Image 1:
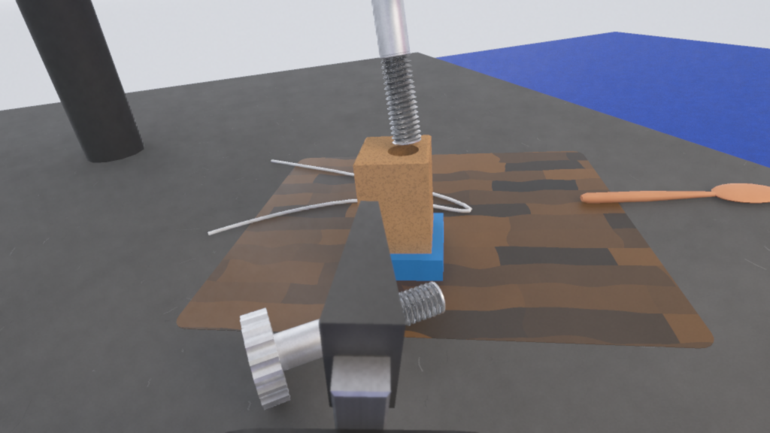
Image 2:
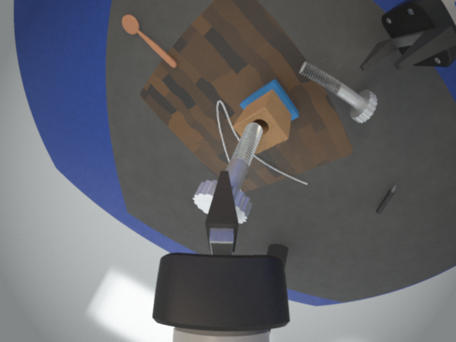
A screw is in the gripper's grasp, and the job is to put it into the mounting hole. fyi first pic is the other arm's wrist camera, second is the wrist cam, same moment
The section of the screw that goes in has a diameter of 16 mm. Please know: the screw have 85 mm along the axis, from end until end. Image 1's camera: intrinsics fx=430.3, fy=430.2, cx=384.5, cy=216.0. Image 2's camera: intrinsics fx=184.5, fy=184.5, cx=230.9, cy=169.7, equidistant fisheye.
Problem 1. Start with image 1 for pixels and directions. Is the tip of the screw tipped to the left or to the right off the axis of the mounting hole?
Right
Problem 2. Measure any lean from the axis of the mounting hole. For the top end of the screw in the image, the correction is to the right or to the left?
right
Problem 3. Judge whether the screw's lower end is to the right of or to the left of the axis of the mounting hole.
Right
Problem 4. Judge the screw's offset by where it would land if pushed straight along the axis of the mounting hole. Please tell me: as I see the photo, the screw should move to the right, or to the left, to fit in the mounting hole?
To the left
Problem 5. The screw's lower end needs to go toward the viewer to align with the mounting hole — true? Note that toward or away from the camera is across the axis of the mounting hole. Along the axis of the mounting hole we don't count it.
Yes
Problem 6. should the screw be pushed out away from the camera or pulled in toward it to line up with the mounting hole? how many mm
pulled in toward the camera, 3.9 mm
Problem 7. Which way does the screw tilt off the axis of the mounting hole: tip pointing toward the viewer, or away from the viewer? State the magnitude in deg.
Toward, 8 deg
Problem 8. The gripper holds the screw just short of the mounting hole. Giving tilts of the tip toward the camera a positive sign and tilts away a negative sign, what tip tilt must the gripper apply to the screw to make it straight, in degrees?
-8°
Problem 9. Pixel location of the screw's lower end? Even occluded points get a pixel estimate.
[407, 141]
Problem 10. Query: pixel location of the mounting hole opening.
[403, 150]
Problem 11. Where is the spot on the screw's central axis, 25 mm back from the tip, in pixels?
[400, 94]
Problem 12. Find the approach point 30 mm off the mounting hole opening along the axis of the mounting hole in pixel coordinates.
[399, 93]
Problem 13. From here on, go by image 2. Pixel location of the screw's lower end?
[254, 129]
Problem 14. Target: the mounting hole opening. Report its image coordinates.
[259, 127]
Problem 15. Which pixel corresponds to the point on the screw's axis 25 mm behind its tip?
[246, 147]
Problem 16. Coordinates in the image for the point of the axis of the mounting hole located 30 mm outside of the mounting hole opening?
[252, 144]
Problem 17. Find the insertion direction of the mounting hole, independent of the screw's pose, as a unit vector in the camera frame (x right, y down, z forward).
[0.32, -0.66, 0.68]
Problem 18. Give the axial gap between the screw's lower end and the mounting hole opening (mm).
3.1 mm
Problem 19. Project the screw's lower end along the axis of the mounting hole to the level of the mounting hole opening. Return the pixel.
[255, 127]
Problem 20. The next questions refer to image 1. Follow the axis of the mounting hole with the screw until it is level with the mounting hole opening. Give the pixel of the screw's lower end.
[407, 147]
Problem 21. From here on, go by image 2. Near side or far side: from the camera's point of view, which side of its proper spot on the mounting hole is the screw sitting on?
Far side
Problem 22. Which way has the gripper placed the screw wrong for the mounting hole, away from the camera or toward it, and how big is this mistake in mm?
Away from the camera, 2.5 mm.
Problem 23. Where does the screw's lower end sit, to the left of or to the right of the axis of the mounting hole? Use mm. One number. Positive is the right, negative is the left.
-3.8
